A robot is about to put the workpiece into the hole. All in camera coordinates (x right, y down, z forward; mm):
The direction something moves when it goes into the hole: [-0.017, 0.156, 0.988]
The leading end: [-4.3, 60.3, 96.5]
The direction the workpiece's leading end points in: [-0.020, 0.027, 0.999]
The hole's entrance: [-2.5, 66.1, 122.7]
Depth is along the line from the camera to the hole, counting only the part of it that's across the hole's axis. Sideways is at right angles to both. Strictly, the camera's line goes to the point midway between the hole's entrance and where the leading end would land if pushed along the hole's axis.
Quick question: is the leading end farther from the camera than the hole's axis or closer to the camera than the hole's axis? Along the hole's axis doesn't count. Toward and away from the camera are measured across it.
Closer
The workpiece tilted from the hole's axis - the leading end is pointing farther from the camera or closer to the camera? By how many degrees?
7.4 deg closer
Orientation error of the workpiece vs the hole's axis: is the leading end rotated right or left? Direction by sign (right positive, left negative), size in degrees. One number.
-0.4
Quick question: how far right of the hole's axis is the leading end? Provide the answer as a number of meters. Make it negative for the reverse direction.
-0.002
